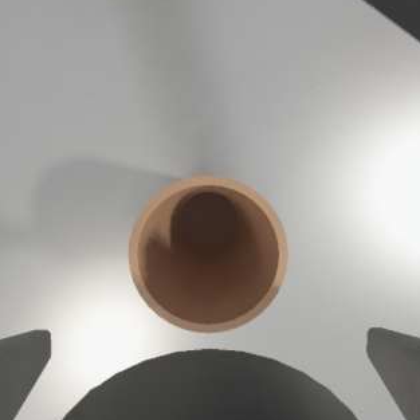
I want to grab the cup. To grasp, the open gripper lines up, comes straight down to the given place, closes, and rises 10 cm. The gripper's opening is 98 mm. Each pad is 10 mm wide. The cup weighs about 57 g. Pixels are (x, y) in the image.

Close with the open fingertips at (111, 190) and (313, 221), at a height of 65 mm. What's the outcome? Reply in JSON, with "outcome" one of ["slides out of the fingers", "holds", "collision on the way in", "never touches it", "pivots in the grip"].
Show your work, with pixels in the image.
Way in: clear.
The fingers overlap it by 44 mm from their tips.
Width at the pads: 58 mm
Once gripped, the pads press on it about 10° from head-on.
Weight: about 57 g
Center of mass: (208, 233), 15 mm horizontally from the middle of where it's gripped
The pads can hold that.
Answer: {"outcome": "holds"}
